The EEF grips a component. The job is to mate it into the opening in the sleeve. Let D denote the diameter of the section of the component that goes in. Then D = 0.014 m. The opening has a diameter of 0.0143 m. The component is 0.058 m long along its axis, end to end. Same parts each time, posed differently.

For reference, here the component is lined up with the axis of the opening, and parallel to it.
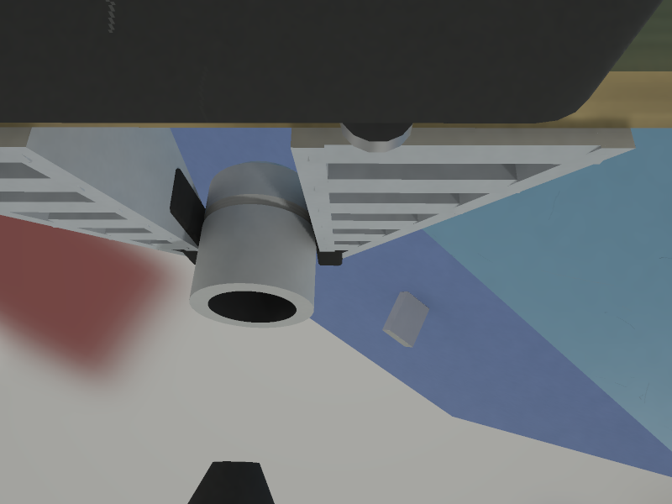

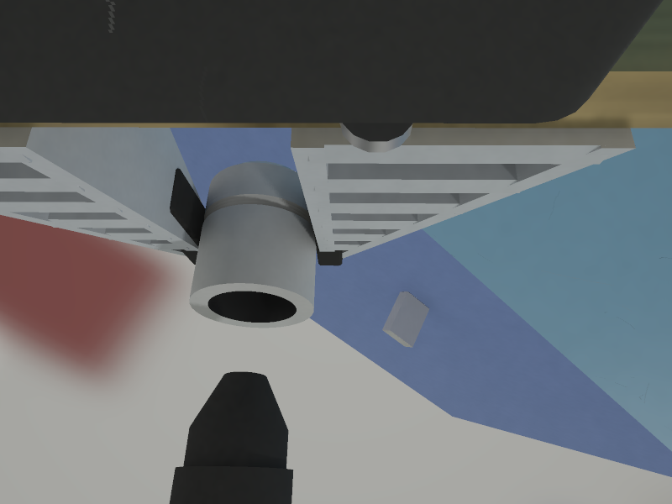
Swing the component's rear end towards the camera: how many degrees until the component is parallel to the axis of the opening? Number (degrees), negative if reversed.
0
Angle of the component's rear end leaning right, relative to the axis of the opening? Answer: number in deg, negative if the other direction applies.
0
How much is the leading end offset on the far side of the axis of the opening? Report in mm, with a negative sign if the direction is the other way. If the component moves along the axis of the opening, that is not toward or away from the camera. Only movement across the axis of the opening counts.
0.1
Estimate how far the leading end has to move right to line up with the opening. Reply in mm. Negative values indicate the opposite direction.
0.0
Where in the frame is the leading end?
(245, 376)
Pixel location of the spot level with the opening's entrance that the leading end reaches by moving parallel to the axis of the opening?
(252, 308)
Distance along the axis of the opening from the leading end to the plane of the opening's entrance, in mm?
11.0 mm

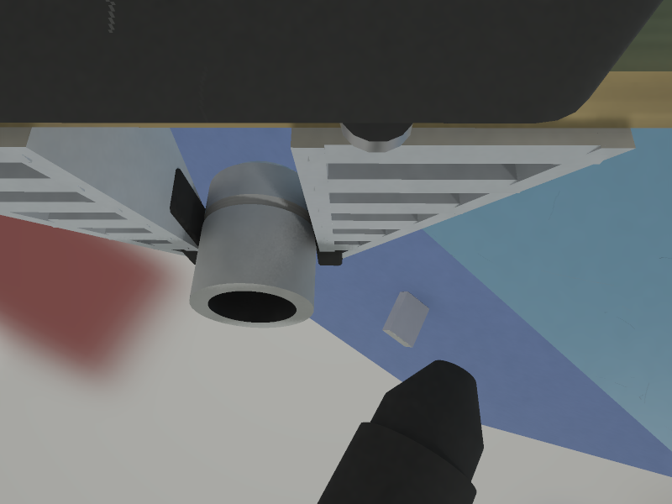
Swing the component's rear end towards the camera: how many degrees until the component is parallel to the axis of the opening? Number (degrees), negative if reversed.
-5
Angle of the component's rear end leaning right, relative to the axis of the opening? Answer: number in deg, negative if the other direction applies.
-30
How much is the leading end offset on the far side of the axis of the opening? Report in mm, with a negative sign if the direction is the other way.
-5.0
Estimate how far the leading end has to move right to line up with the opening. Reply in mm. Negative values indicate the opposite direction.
-30.4
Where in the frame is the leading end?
(453, 373)
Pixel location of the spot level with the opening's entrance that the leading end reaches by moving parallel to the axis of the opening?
(445, 297)
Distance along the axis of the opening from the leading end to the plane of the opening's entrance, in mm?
11.5 mm

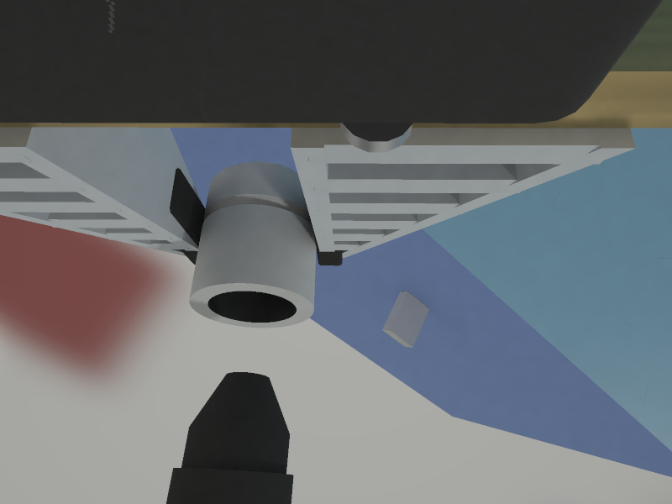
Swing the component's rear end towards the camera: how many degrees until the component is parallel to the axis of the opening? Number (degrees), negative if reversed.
0
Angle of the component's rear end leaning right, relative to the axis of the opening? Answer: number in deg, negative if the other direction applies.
-2
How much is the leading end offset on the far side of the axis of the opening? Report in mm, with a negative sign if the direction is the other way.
-1.5
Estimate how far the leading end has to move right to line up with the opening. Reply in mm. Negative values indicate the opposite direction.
-0.4
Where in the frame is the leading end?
(247, 377)
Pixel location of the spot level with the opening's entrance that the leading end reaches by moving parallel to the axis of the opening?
(255, 305)
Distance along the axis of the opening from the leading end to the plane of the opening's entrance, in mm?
11.4 mm

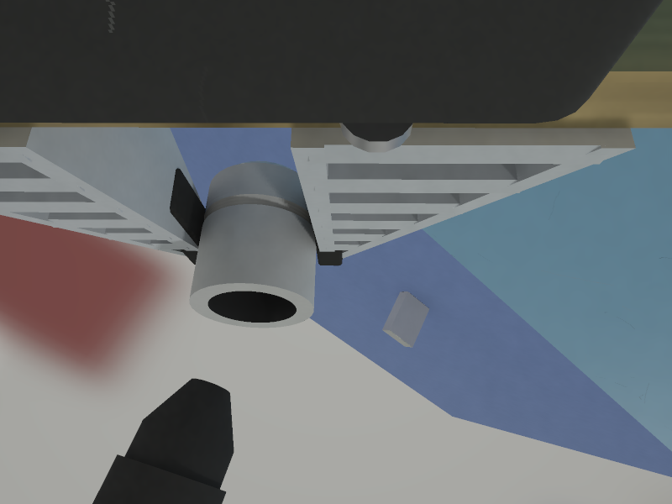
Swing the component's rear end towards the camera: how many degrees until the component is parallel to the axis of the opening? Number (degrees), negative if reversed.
0
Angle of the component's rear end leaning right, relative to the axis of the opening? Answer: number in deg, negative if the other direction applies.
-16
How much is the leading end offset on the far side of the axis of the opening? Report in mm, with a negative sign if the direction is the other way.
3.8
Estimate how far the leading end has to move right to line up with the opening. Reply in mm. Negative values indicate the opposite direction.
5.0
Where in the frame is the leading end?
(210, 386)
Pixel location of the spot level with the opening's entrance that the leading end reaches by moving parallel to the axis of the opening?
(221, 313)
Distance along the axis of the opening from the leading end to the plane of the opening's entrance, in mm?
12.1 mm

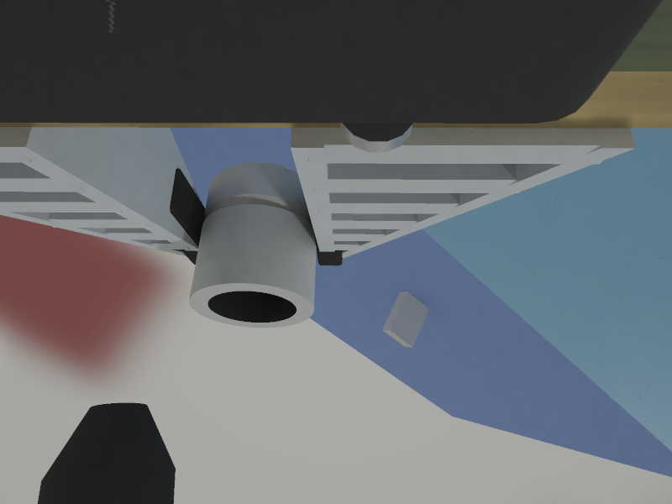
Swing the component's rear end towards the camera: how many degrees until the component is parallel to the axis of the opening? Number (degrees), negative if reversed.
1
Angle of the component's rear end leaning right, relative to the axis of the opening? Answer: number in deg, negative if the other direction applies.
7
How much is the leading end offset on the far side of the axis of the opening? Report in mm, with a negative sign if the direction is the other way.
-6.2
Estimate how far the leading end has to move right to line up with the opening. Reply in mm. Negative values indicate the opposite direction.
15.8
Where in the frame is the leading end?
(119, 406)
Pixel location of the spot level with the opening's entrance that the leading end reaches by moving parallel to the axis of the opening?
(148, 279)
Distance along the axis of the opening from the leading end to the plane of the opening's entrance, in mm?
17.3 mm

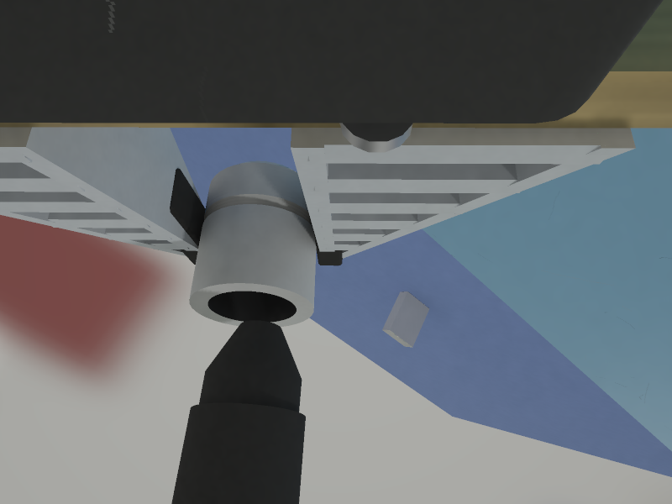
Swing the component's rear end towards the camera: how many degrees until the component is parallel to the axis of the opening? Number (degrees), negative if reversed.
0
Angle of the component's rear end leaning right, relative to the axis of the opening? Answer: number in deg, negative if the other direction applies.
-2
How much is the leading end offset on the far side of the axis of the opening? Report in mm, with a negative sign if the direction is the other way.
-2.8
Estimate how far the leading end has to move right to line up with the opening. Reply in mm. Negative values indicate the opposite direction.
-1.6
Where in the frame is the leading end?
(260, 327)
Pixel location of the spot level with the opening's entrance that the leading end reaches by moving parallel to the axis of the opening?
(263, 302)
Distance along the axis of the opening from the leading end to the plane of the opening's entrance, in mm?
4.1 mm

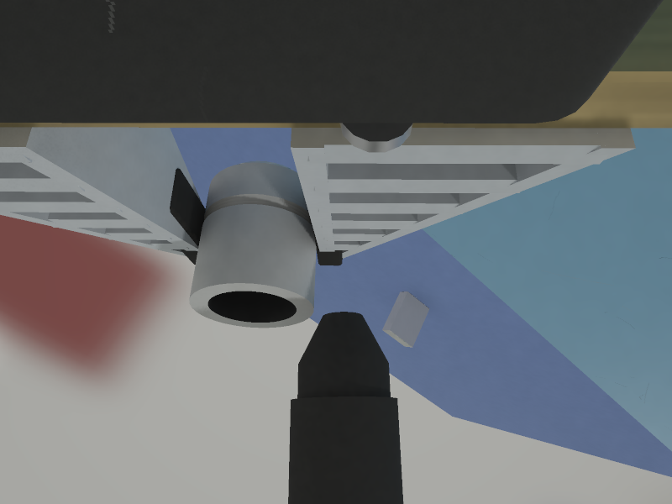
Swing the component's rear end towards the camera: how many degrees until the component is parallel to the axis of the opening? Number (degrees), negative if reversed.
7
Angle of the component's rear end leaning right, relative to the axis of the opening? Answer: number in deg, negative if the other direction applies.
2
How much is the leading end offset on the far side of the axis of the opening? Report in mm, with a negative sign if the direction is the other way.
-2.1
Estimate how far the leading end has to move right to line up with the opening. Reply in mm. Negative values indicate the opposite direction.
-14.6
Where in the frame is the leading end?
(342, 316)
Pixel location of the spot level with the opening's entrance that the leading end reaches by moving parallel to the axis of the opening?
(342, 307)
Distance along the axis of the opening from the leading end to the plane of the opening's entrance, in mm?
1.5 mm
